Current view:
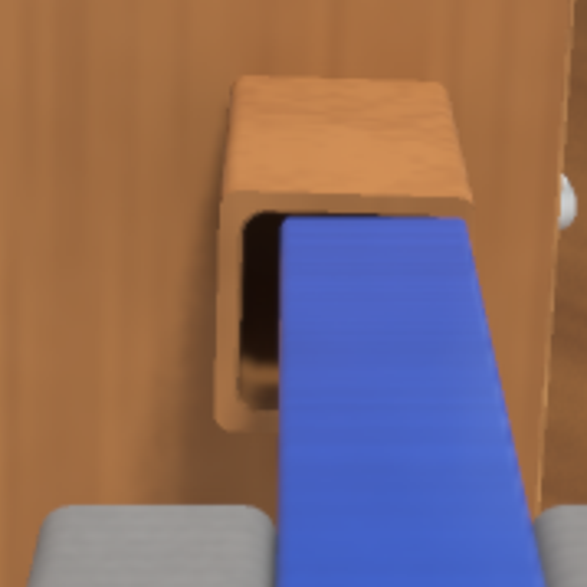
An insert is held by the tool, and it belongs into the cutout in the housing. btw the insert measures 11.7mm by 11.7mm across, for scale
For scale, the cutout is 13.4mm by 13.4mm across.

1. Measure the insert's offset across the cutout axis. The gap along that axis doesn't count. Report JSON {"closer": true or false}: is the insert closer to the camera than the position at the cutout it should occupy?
{"closer": true}

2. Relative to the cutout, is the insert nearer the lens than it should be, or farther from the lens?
Nearer

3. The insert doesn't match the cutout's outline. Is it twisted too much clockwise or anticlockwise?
anticlockwise

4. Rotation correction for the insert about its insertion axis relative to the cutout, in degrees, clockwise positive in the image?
+1.9

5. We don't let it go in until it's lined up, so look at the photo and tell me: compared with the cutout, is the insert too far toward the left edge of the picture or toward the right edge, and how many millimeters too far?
Toward the right edge, 1.9 mm

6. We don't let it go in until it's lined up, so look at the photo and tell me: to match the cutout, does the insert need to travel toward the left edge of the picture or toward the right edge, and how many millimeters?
Toward the left edge, 1.9 mm
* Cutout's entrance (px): [343, 316]
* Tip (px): [372, 304]
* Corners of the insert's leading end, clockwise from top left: [280, 216], [466, 216], [462, 391], [281, 391]
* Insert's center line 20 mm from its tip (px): [382, 412]
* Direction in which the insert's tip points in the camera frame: [0.00, -0.33, 0.94]
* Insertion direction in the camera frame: [0.00, -0.33, 0.94]
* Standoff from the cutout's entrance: 2.3 mm
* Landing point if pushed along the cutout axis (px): [371, 294]
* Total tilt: 0.0 degrees
